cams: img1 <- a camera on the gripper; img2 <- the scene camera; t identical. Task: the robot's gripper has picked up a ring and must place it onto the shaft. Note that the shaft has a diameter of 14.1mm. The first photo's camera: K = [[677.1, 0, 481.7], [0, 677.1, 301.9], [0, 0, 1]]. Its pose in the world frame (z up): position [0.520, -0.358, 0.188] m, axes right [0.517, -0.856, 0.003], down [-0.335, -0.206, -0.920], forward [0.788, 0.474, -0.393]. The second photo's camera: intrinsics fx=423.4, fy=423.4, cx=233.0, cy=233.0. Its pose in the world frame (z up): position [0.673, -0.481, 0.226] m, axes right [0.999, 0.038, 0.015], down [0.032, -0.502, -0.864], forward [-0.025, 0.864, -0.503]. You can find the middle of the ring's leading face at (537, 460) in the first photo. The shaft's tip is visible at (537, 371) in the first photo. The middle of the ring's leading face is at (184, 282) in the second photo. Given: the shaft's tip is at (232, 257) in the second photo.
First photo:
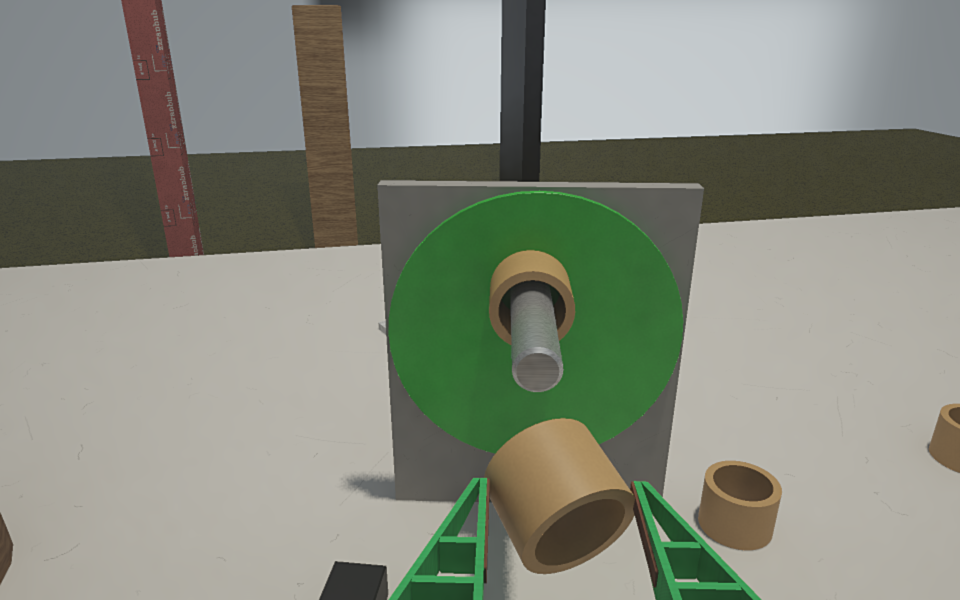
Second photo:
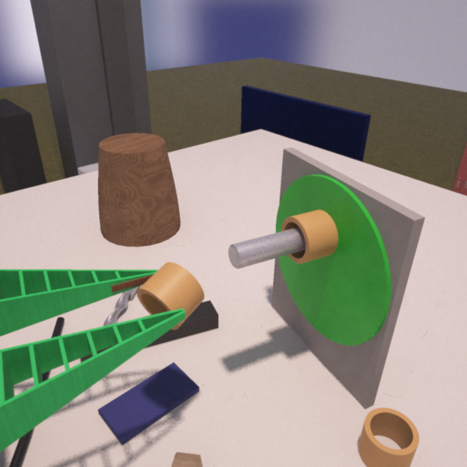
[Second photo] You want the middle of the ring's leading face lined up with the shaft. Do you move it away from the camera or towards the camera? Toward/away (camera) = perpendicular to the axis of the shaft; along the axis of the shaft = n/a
towards

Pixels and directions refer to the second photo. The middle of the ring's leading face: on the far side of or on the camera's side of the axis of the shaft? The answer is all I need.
far side

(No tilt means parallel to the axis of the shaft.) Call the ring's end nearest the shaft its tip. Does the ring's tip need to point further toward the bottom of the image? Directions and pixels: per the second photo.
Yes

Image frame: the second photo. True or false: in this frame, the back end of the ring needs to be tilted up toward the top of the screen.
True

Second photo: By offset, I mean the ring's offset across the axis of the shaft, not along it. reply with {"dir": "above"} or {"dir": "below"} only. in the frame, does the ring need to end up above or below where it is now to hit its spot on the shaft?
{"dir": "above"}

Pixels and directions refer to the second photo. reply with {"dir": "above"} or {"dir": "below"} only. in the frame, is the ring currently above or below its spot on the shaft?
{"dir": "below"}

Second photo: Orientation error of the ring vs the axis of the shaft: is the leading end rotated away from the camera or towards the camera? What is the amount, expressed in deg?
away, 11°

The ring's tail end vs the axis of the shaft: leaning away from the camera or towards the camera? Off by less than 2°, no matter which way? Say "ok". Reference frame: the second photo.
towards
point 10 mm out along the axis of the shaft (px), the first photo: (539, 390)
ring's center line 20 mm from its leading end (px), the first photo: (578, 529)
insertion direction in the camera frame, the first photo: [0.03, -0.39, 0.92]
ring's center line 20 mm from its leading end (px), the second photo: (158, 308)
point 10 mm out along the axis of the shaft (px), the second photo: (216, 261)
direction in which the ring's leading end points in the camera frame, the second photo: [0.59, -0.60, 0.54]
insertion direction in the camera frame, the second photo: [0.89, -0.22, 0.40]
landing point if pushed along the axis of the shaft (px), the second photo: (231, 268)
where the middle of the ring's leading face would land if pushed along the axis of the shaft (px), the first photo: (532, 398)

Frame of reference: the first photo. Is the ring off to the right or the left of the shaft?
It's off to the left.

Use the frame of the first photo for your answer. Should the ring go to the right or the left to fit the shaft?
It should go to the right.

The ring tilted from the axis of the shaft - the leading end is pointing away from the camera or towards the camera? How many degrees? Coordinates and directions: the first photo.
towards, 19°

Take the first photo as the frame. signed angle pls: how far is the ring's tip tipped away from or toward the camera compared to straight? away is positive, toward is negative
-19°
